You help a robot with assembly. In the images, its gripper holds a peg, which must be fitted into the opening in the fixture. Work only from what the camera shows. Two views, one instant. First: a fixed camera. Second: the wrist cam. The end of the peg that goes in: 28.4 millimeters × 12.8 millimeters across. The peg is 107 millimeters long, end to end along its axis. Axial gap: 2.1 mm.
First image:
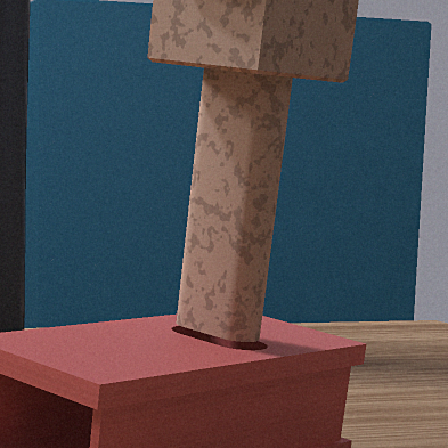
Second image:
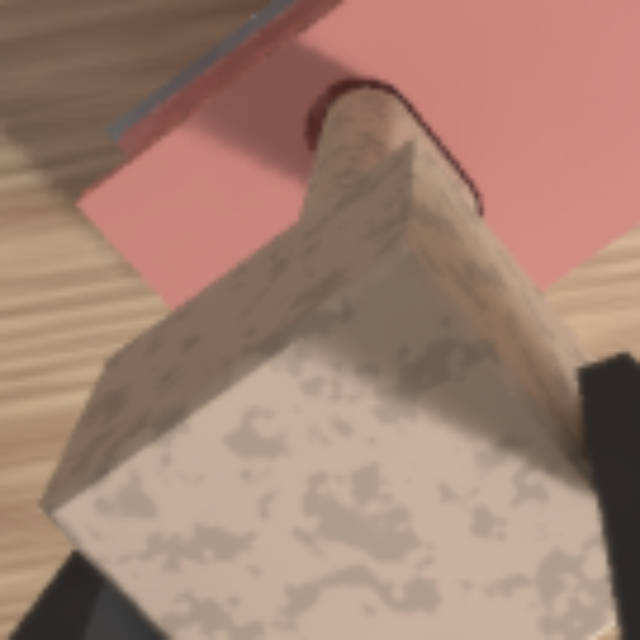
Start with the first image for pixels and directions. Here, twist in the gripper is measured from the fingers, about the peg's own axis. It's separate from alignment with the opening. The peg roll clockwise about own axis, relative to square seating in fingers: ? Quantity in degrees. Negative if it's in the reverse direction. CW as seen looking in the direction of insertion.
-16
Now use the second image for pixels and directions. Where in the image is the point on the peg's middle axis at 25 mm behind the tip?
(395, 228)
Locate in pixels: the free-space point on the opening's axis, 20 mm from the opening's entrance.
(390, 216)
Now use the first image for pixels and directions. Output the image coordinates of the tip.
(217, 330)
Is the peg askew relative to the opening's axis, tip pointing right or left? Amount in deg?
0°
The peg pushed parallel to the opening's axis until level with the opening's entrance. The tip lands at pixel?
(216, 337)
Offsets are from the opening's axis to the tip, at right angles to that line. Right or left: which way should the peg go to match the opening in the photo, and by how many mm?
Right, 1 mm
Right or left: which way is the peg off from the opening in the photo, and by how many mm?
Left, 1 mm
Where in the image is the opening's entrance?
(219, 337)
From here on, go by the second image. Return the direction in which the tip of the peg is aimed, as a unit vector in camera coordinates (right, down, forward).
[-0.02, -0.35, 0.94]
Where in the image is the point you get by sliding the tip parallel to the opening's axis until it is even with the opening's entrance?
(401, 166)
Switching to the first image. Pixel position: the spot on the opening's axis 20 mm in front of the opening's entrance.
(226, 270)
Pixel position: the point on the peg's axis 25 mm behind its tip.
(227, 246)
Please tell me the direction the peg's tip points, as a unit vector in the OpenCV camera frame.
[-0.11, 0.96, 0.26]
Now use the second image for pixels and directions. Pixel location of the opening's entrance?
(394, 172)
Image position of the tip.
(401, 171)
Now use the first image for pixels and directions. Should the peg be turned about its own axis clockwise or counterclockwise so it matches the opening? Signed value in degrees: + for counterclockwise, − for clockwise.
0
